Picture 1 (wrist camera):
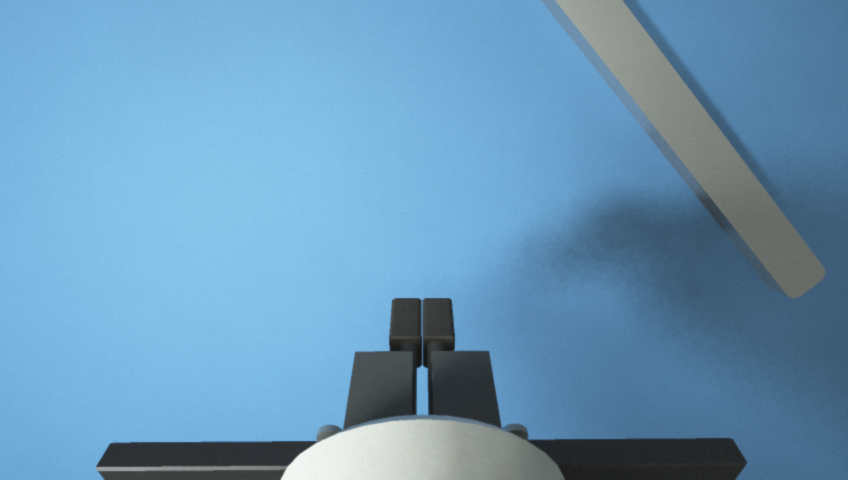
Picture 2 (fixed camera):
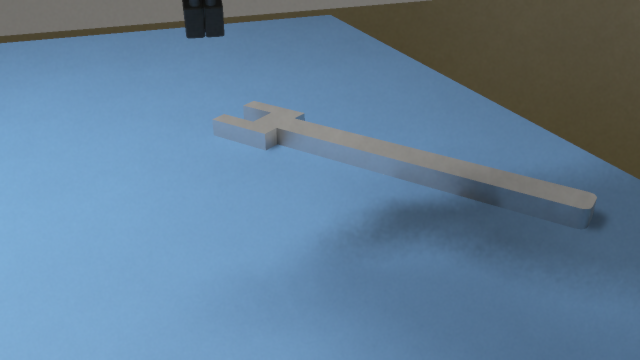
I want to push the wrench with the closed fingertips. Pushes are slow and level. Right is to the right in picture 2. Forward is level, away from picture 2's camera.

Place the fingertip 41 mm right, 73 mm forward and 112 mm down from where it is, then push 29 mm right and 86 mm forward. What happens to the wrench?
It slides, and turns clockwise by about 20° (seen from above).
